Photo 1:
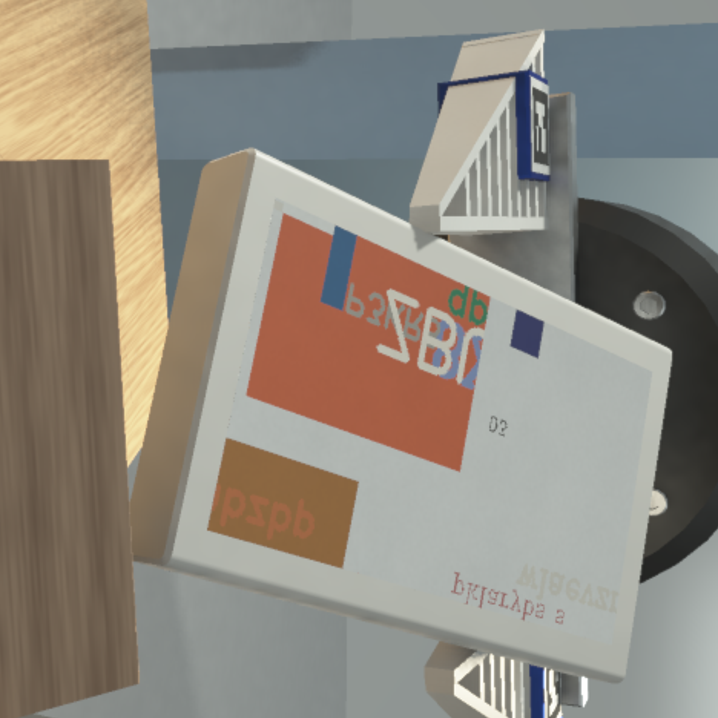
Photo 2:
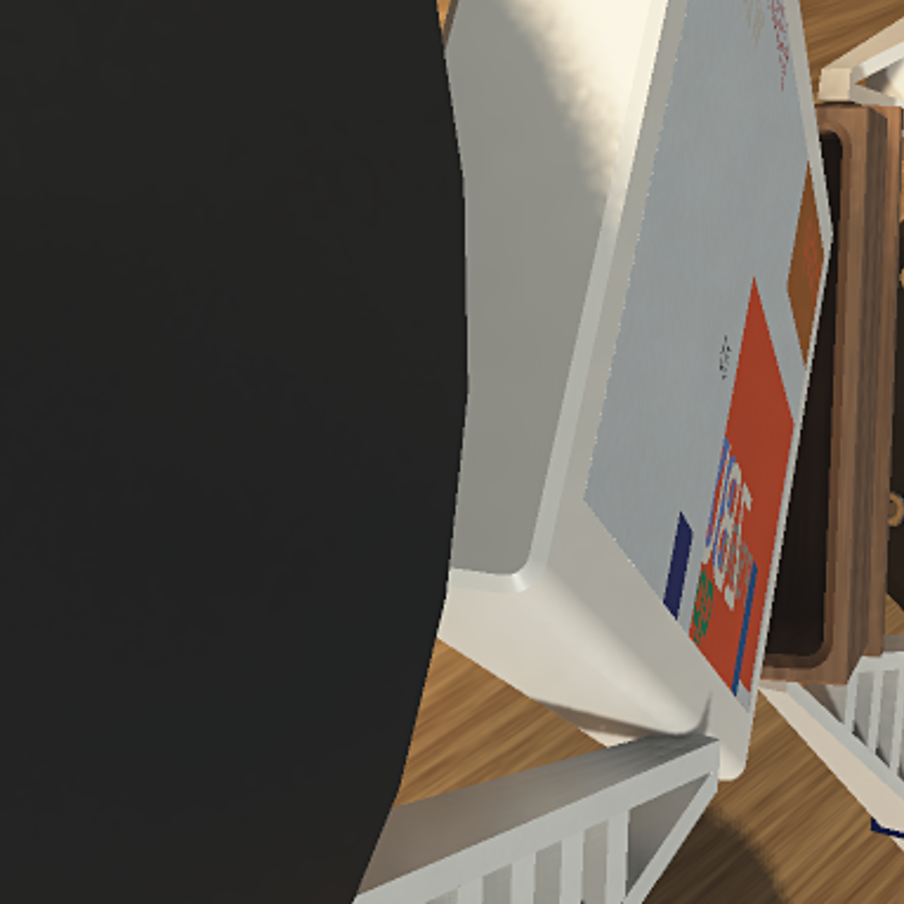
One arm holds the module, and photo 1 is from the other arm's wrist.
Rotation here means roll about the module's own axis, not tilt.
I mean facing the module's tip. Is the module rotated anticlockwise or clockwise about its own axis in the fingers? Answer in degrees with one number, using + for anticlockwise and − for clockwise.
+5
